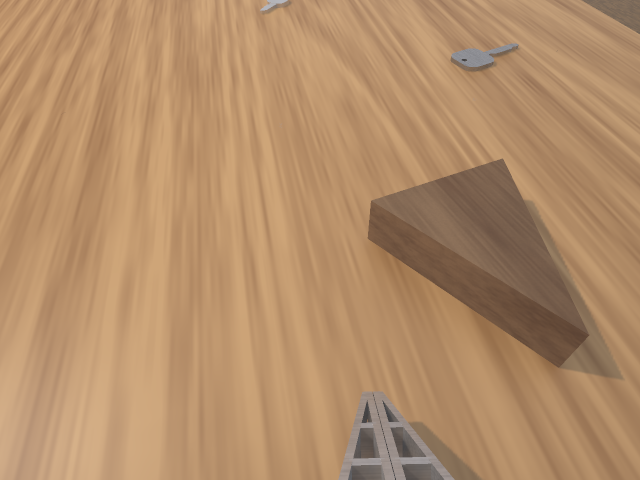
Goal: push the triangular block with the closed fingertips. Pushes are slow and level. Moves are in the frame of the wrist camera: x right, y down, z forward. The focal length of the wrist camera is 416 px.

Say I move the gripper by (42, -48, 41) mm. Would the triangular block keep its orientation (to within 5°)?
Yes.

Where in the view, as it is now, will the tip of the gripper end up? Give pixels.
(462, 244)

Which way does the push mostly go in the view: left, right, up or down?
up

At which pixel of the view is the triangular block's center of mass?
(471, 239)

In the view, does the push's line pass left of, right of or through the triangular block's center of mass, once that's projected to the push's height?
Through it
